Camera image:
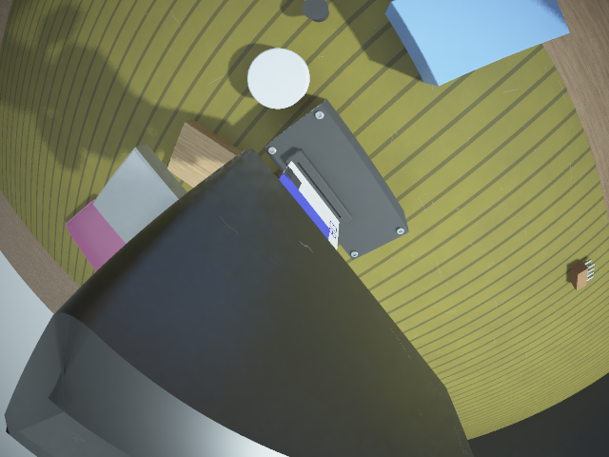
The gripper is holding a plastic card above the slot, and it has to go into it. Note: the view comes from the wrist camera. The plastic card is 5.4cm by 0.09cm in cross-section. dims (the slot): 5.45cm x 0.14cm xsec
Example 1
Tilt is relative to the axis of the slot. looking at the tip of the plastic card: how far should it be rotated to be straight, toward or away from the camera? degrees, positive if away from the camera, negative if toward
-3.0°
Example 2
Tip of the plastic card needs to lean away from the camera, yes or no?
No
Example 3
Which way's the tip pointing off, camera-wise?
Away from the camera.
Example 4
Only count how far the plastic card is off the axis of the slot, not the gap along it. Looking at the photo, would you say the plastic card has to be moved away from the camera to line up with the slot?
Yes
